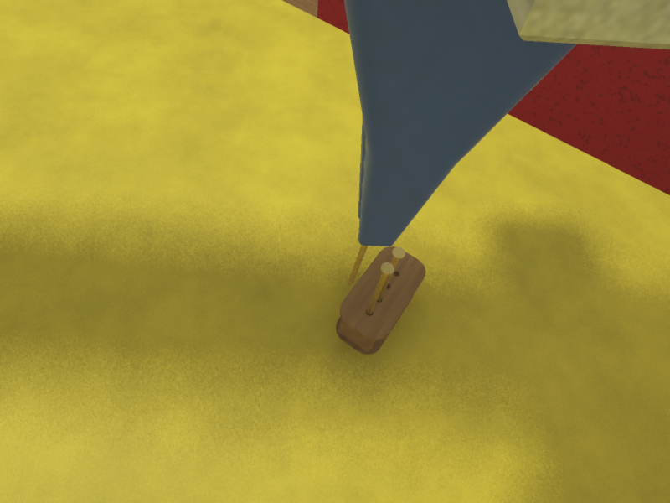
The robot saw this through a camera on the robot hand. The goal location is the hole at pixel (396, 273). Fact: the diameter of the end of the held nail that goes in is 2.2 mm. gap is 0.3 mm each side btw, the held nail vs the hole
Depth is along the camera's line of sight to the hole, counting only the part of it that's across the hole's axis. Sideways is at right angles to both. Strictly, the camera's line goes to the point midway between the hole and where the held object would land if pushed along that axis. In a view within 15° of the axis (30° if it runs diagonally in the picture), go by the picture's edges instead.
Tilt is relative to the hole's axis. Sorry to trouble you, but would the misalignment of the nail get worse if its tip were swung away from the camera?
No

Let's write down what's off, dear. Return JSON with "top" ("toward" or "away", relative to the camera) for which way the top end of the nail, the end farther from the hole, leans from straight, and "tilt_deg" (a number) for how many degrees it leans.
{"top": "away", "tilt_deg": 5}

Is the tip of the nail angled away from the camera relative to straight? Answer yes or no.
no

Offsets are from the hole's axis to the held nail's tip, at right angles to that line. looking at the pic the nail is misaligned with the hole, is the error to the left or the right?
to the left

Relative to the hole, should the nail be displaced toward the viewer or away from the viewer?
Away from the viewer

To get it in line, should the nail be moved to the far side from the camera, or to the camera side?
To the far side from the camera, 25.6 mm.

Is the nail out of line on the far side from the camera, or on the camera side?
On the camera side, 25.6 mm.

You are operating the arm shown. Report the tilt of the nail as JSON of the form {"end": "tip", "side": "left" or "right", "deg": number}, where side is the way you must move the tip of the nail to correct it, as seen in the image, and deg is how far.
{"end": "tip", "side": "right", "deg": 3}

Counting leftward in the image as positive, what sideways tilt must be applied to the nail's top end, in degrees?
3°

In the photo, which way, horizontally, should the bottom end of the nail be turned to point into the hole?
Right
